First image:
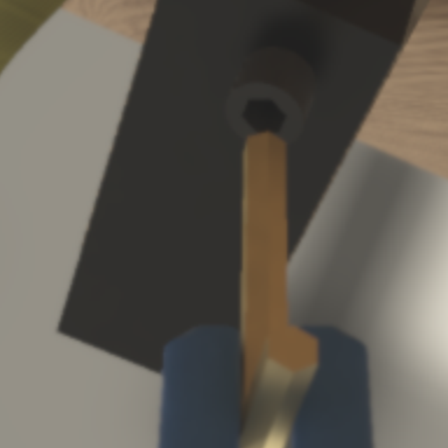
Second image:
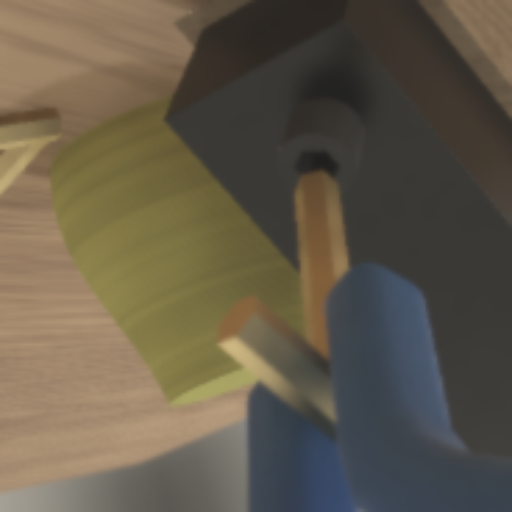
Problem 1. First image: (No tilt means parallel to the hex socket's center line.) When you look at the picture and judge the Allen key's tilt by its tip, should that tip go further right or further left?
The tip should go further right.
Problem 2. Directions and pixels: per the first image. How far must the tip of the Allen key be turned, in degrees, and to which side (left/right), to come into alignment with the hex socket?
15.0 degrees, right
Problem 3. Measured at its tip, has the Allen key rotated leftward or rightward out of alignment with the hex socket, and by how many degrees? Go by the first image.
Leftward, 15.0°
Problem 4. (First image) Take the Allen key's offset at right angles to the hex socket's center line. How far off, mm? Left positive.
-1.1 mm
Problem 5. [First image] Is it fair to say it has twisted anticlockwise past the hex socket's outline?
Yes
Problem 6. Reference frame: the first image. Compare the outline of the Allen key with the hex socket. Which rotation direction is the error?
Counterclockwise
